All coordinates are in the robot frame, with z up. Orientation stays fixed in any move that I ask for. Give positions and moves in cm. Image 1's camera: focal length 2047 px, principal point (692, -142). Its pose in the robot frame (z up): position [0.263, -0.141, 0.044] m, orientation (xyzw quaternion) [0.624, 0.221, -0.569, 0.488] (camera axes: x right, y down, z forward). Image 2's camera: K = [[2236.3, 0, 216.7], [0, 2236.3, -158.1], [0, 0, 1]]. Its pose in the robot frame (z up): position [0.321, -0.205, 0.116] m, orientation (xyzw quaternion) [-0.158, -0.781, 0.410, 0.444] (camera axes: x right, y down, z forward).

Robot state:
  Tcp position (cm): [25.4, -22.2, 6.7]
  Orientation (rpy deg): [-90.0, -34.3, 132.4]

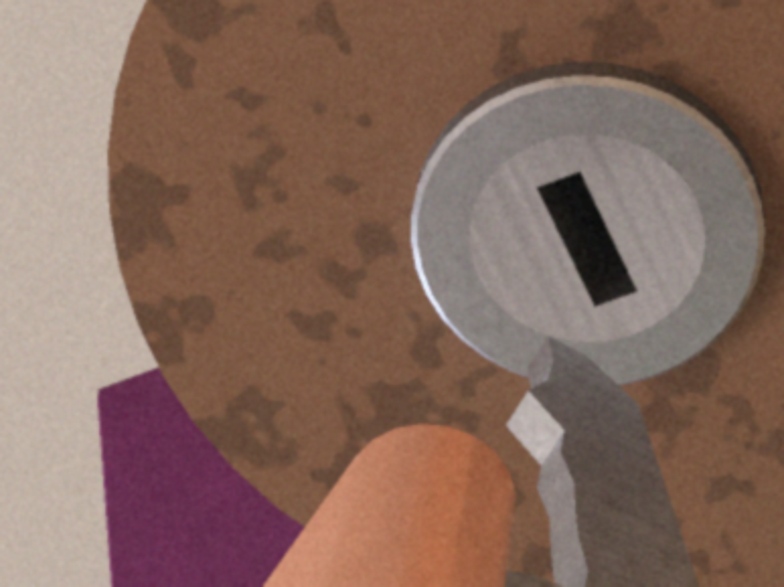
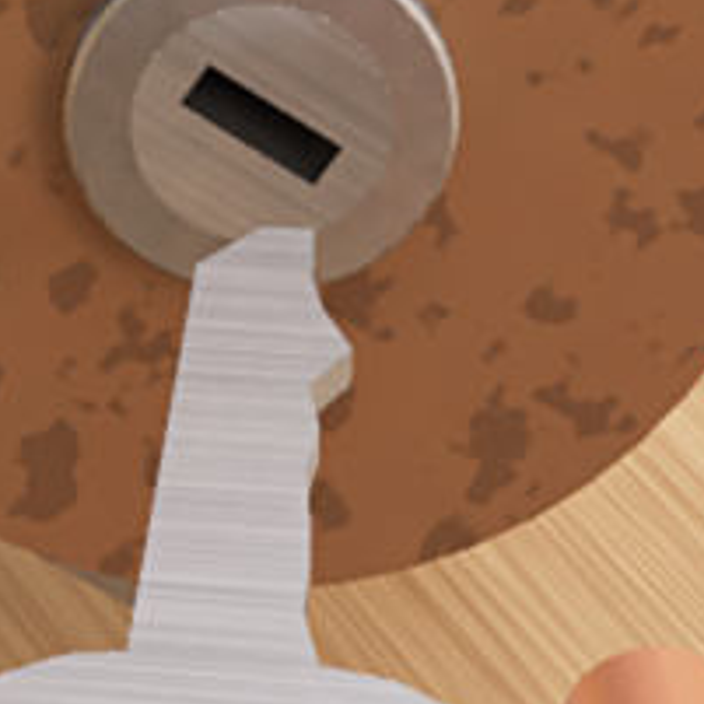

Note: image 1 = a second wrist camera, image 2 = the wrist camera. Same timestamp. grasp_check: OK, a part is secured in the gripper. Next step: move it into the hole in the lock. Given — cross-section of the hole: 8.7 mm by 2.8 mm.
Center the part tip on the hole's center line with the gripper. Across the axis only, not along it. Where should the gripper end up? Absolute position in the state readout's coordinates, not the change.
[25.4, -22.2, 6.6]

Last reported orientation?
[-90.0, -34.3, 132.4]
